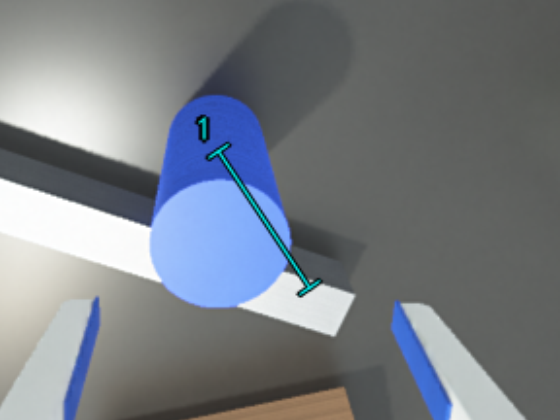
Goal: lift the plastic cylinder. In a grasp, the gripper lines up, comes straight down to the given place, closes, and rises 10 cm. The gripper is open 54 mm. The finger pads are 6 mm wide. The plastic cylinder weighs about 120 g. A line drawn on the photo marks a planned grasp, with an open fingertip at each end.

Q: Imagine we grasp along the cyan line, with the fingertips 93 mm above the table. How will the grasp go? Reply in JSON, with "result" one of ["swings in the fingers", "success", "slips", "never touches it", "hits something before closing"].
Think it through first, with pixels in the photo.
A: Open fingertips: [218, 151] and [309, 287]
Way in: clear.
The fingers overlap it by 2 mm from their tips.
They meet a corner or a slope.
That's too steep for friction to hold.
Answer: {"result": "slips"}
